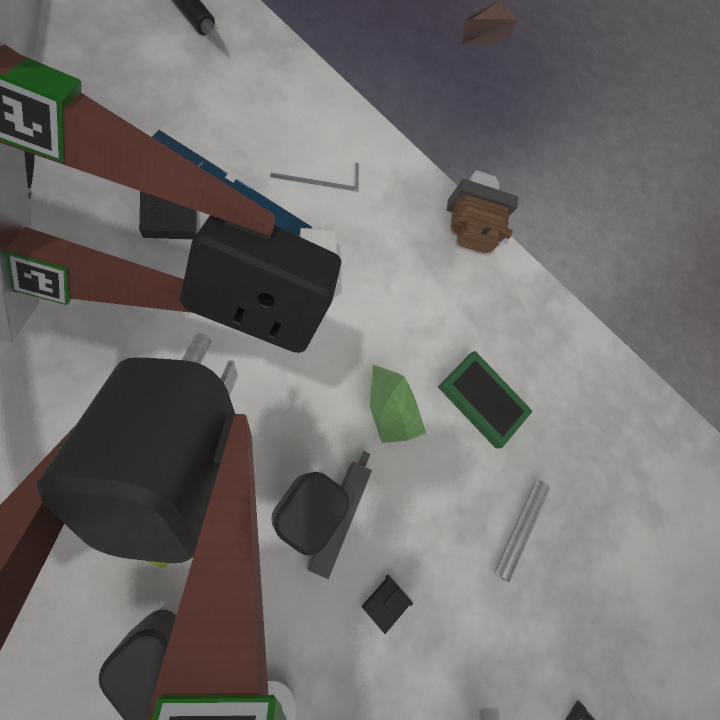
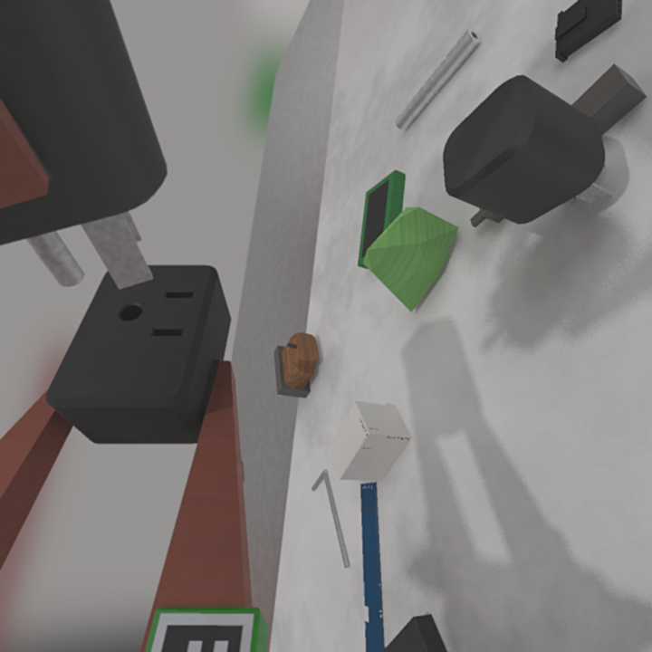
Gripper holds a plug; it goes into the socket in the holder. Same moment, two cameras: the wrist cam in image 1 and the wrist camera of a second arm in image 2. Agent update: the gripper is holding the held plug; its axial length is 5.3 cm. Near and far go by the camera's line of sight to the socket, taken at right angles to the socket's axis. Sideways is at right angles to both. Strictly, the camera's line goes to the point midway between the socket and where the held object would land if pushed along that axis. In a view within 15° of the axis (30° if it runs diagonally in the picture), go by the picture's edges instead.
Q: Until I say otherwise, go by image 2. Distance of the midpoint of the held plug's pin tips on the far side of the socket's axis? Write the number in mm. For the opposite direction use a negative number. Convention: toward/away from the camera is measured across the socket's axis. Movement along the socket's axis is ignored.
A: -8.0
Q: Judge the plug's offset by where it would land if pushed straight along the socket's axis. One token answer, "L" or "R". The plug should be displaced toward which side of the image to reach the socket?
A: R
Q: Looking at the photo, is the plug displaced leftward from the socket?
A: Yes
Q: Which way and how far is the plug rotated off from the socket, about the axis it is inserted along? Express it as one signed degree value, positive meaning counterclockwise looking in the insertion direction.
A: +26°
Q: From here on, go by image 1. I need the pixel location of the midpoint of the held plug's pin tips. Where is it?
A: (208, 353)
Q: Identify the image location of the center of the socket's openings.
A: (261, 312)
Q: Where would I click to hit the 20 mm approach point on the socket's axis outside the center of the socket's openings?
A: (243, 355)
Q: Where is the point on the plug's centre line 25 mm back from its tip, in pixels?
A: (174, 422)
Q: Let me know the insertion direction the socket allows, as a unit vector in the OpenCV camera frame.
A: [0.11, -0.71, 0.70]
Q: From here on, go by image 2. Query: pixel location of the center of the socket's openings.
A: (153, 311)
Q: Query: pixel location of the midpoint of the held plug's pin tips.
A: (104, 270)
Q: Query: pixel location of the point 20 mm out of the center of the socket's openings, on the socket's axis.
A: (122, 251)
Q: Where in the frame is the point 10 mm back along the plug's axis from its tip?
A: (79, 229)
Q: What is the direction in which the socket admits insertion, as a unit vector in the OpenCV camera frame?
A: [0.00, 0.63, 0.78]
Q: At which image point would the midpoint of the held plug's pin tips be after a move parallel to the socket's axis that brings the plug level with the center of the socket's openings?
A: (146, 340)
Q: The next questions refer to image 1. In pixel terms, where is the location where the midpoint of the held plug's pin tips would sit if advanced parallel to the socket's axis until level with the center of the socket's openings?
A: (233, 303)
